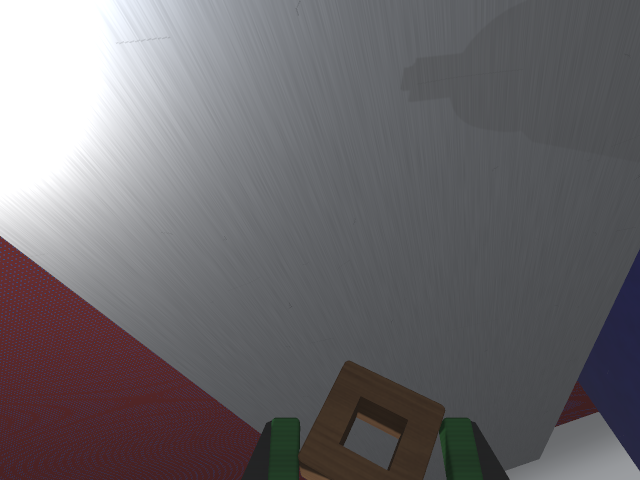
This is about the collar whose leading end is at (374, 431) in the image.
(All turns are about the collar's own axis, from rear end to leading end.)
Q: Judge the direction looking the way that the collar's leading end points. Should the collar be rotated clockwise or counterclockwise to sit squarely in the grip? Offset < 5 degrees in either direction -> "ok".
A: Clockwise

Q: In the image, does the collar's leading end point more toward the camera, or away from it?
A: Toward

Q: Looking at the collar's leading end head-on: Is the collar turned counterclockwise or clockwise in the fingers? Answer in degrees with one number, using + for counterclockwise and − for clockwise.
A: -27
